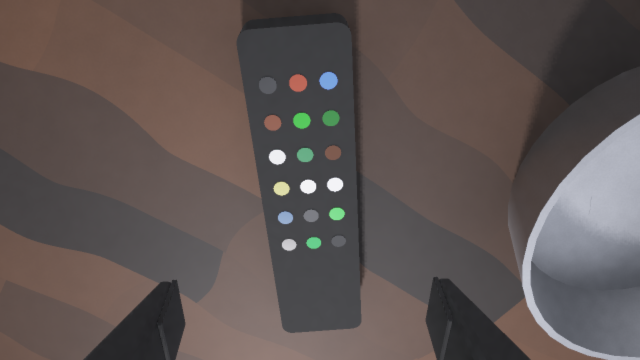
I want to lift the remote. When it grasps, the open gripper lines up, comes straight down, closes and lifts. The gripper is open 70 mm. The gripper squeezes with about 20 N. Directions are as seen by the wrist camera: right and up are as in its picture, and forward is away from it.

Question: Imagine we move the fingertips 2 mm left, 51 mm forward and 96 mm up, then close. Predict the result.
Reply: It's held firmly, and lifts cleanly.

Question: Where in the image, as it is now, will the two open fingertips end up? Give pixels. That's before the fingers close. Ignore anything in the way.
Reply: (216, 22) and (394, 23)

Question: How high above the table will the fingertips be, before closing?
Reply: 6 mm
